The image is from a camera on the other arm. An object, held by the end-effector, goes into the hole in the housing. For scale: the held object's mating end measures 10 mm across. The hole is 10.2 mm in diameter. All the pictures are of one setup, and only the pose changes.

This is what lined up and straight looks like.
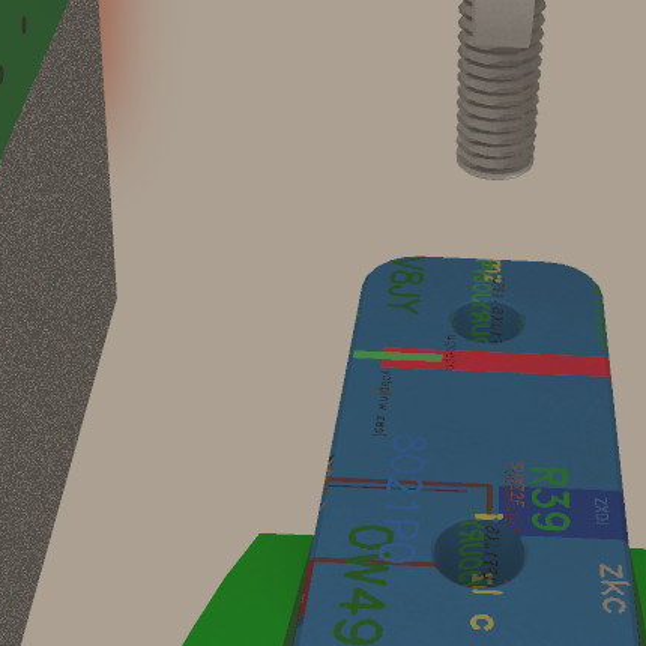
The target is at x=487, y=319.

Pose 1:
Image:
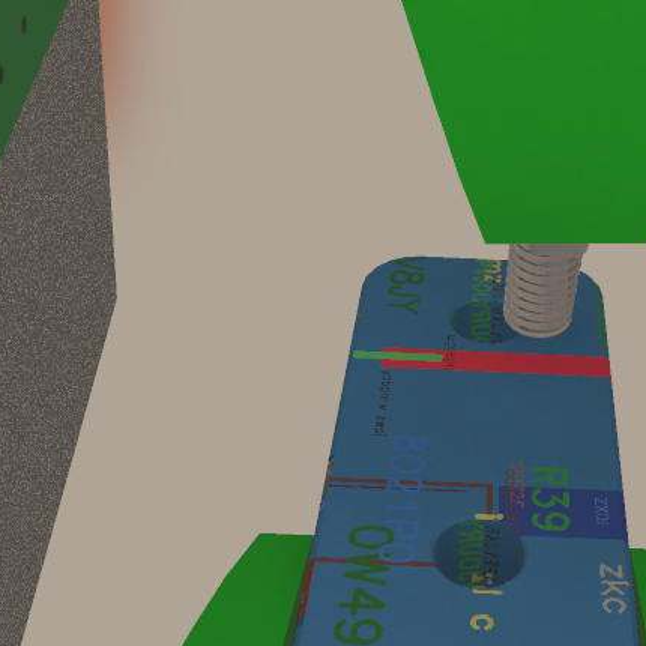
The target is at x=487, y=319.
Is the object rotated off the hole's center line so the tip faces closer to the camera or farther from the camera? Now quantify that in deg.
5° farther
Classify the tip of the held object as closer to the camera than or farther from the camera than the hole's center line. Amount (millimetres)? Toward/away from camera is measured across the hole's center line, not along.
0.8 mm farther
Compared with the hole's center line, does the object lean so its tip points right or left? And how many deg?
2° left
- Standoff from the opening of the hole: 0.6 mm

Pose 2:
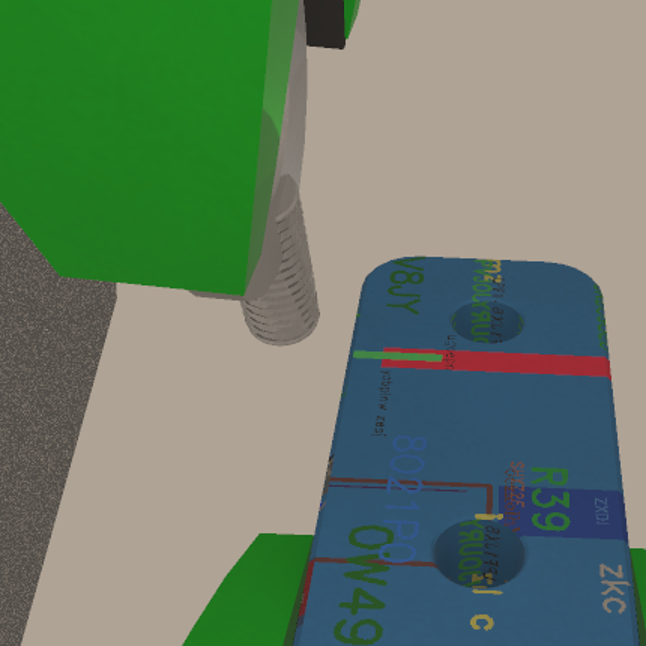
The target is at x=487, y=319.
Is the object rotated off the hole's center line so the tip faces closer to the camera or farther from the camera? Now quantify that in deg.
16° farther
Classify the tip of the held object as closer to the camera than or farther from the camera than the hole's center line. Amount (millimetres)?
3.2 mm closer
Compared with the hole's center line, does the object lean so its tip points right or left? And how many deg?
2° right
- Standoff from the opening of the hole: 3.2 mm

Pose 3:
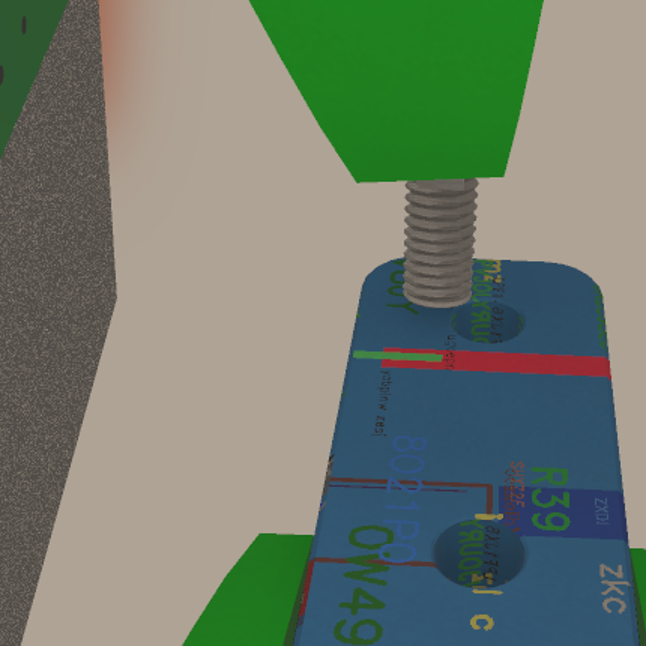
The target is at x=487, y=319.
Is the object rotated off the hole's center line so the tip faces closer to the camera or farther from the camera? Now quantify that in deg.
13° closer
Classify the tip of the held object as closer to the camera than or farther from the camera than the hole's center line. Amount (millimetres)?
3.0 mm farther
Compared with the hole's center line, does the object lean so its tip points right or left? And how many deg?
1° left
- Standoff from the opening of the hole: 1.7 mm

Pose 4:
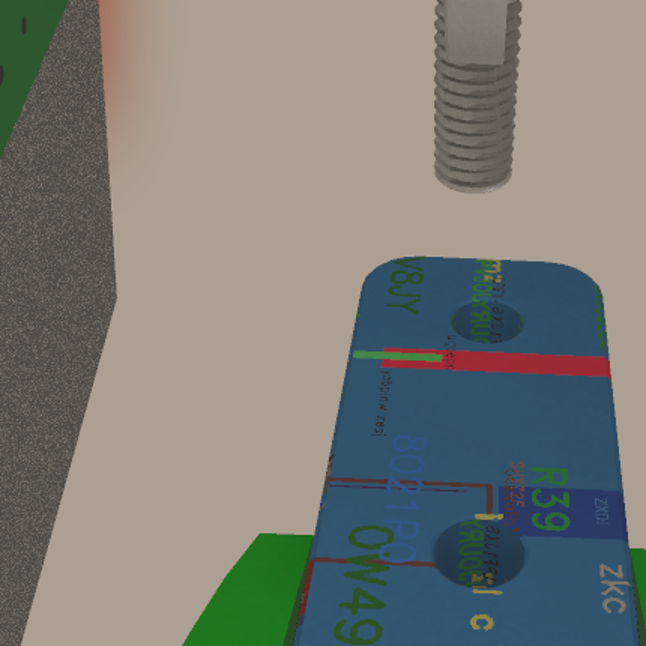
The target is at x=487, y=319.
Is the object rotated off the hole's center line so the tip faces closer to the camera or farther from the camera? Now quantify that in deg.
1° farther
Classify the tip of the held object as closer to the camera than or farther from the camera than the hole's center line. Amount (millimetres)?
0.6 mm closer
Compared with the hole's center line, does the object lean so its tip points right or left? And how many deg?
0°
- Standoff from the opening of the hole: 22.7 mm

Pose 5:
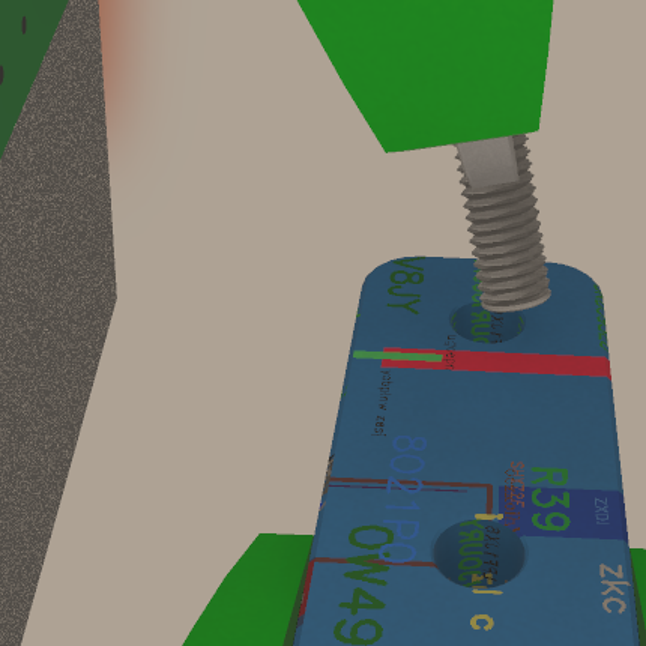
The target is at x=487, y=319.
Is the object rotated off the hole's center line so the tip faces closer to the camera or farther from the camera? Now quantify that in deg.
18° closer
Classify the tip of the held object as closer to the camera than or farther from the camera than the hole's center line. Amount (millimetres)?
1.3 mm closer
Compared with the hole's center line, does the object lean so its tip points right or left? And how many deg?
12° right
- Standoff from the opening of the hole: 4.3 mm

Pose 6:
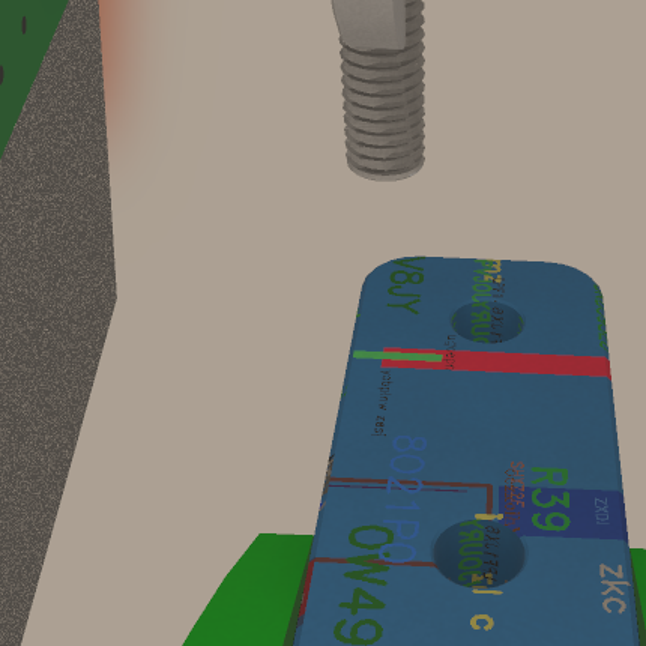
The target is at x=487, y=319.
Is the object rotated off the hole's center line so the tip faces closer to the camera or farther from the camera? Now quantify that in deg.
0°
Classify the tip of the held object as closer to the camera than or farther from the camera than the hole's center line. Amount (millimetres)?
0.5 mm farther
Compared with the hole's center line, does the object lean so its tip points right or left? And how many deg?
0°
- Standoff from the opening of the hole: 23.4 mm

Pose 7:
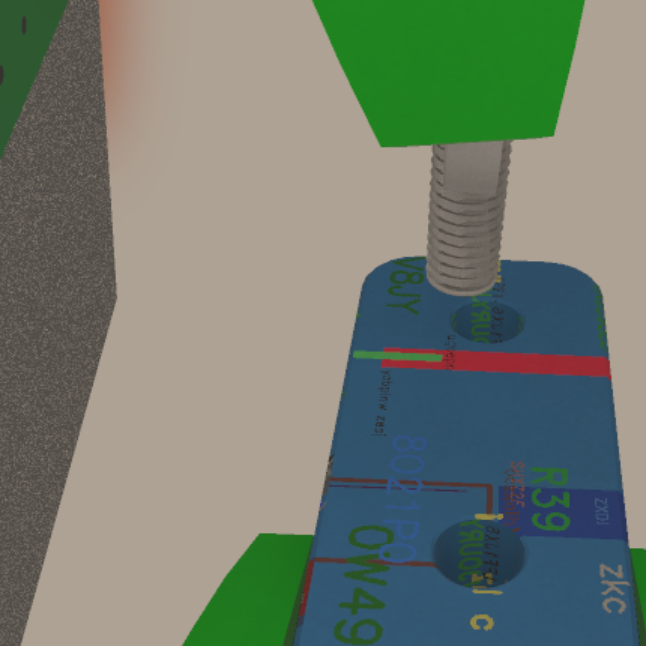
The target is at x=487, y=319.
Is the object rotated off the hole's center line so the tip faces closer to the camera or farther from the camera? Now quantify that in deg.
1° farther
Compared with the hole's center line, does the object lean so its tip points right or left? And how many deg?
3° left
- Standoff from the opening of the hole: 7.0 mm
